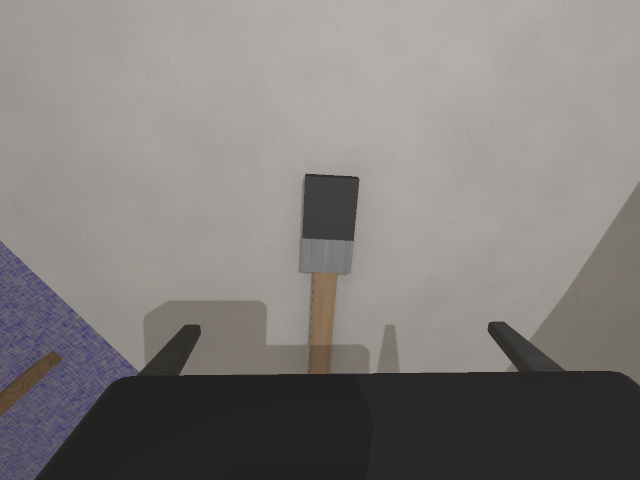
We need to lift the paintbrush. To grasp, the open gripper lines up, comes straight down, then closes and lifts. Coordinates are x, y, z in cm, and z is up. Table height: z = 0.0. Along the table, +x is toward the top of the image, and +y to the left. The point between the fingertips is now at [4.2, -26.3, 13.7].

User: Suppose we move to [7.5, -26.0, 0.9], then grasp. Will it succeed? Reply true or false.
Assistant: true

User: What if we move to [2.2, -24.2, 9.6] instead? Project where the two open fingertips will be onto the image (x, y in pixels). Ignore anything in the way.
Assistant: [189, 317] and [403, 315]

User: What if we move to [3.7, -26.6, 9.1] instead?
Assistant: [236, 287] and [451, 285]

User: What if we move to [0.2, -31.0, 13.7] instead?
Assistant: [323, 411] and [584, 408]

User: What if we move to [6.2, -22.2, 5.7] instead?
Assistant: [169, 221] and [358, 219]
